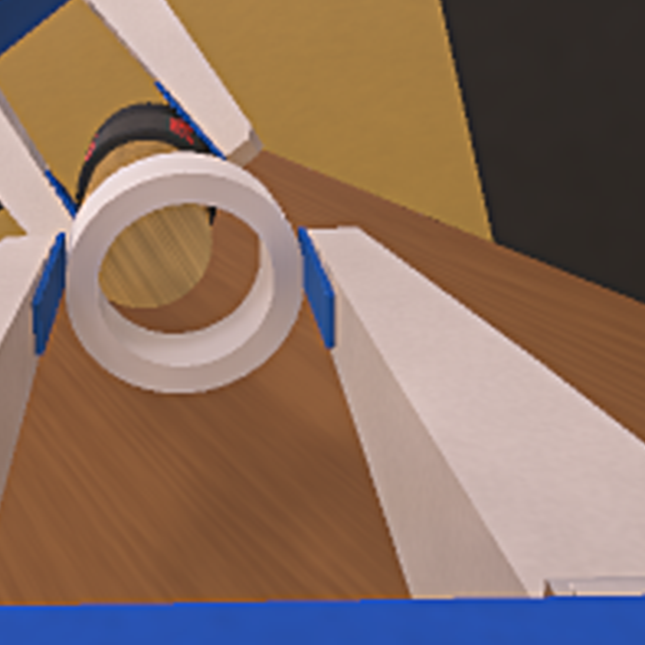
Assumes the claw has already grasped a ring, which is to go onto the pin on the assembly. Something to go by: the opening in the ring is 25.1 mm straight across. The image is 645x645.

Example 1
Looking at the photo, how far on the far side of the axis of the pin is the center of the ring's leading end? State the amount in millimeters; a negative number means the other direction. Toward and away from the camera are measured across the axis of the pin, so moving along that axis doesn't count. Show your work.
Leading end at (178, 259), pin at (142, 243)
Gap along the axis ≈ 8.6 mm
Pushed straight on, it lands at (178, 240)
Its miss has a component of 3.7 px towards the camera
Scale that way ≈ 5.94 px/mm
Offset = 3.7 / 5.94 = 0.6 mm
So: -0.6
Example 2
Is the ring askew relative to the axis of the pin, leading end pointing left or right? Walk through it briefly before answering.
Leading end at (178, 259)
10 mm back along its center line: (186, 288)
If it were straight, that would be at (179, 283)
The difference has a component of 7.4 px right
At about 7.14 px/mm, that's 7.4 / 7.14 = 1.0 mm
Its back end leans asin(1.0 / 10) = 6° that way, so its leading end points left
So: left
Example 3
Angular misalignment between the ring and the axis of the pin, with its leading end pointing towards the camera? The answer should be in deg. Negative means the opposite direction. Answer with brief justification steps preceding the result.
Leading end at (178, 259)
10 mm back along its center line: (186, 288)
If it were straight, that would be at (179, 283)
The difference has a component of 4.2 px away from the camera
At about 6.7 px/mm, that's 4.2 / 6.7 = 0.6 mm
Its back end leans asin(0.6 / 10) = 3° that way, so its leading end points towards the camera
So: 3
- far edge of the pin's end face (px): (140, 307)
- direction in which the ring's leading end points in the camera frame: [-0.09, -0.30, 0.95]
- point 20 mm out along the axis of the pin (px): (137, 290)
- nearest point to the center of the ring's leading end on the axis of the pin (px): (140, 261)
